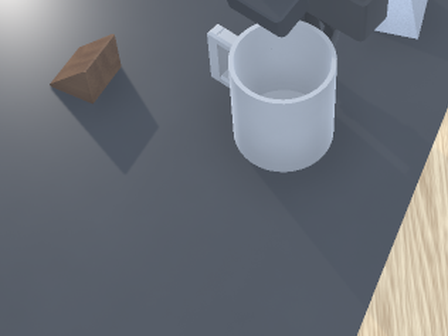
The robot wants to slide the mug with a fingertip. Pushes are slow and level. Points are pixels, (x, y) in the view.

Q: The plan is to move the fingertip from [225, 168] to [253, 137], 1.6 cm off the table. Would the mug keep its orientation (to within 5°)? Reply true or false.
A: true
